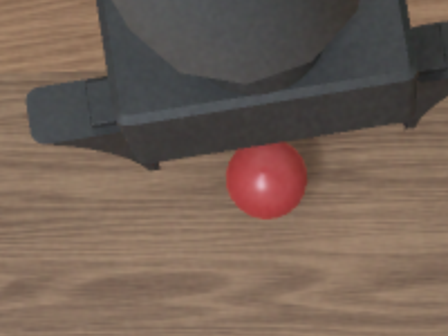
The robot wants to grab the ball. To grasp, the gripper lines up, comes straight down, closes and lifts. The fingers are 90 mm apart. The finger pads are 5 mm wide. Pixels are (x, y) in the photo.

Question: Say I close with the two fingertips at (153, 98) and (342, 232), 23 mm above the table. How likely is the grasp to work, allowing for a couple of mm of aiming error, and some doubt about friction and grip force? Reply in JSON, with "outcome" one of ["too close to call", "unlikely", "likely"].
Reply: {"outcome": "too close to call"}
